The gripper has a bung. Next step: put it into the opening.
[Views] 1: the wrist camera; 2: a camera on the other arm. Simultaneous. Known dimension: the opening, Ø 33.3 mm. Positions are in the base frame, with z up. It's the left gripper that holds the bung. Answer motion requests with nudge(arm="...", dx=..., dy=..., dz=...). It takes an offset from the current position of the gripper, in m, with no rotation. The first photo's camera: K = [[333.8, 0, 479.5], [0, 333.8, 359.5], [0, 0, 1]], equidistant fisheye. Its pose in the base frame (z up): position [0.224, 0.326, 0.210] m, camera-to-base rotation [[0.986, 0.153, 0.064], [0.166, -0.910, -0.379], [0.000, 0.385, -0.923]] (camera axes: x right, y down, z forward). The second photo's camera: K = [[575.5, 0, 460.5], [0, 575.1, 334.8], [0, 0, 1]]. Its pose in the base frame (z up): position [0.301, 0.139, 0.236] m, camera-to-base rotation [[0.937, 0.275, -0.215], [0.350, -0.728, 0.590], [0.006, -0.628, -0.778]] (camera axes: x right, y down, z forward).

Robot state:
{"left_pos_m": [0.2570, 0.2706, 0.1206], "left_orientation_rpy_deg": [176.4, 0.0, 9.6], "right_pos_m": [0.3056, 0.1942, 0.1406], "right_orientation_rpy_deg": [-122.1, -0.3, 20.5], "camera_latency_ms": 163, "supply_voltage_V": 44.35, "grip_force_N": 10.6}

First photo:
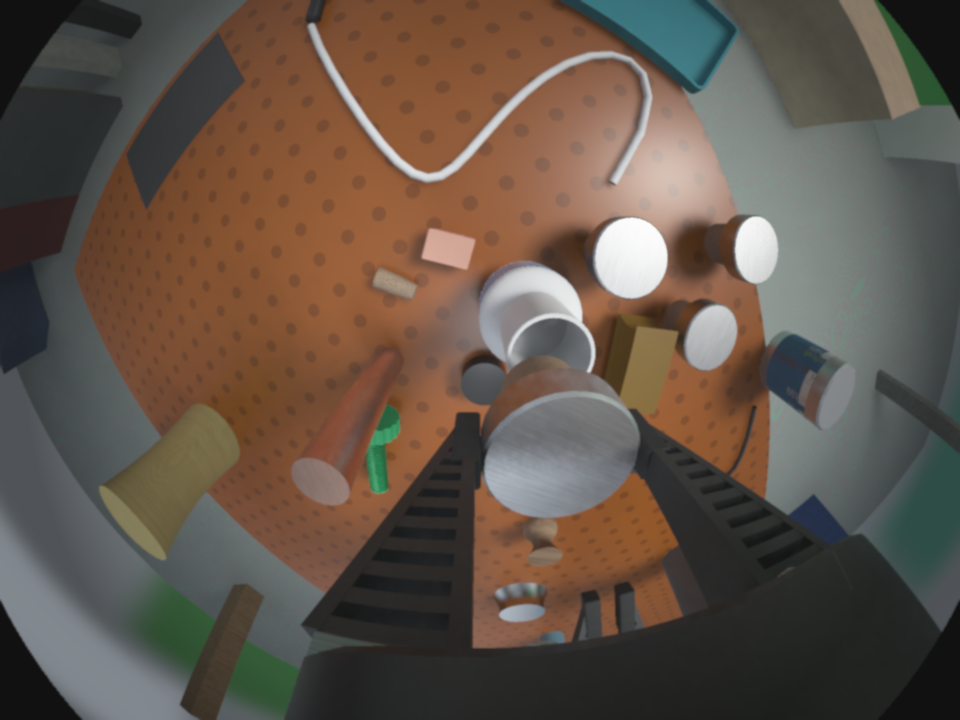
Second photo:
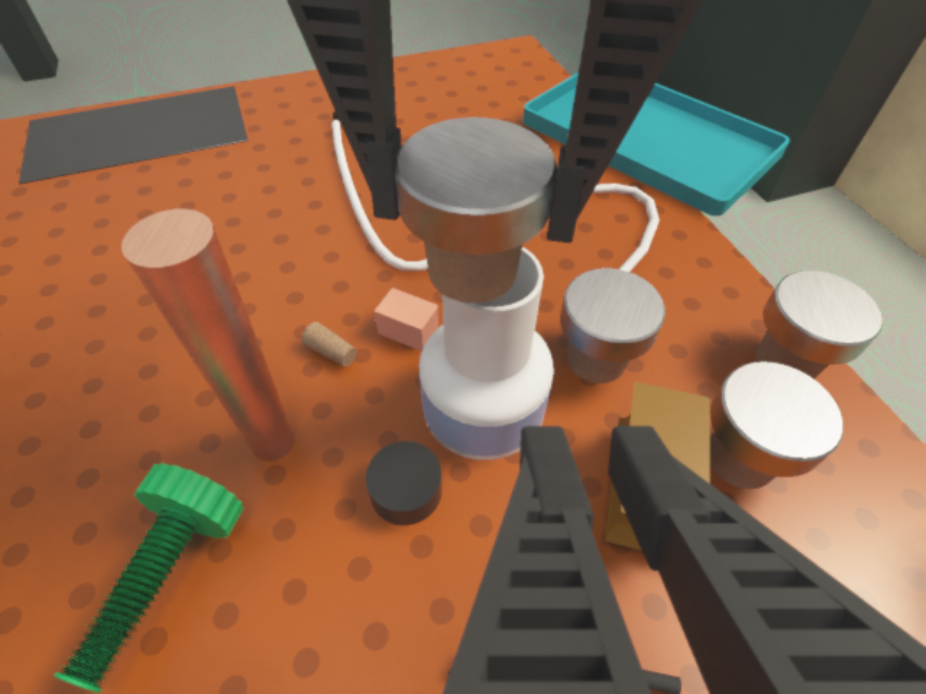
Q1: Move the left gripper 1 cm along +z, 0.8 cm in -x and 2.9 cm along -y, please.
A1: nudge(arm="left", dx=-0.0080, dy=-0.0290, dz=0.0100)
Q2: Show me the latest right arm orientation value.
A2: [-122.1, -0.3, 20.5]
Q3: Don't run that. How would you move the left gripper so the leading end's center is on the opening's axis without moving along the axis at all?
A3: nudge(arm="left", dx=0.0040, dy=0.0107, dz=0.0000)
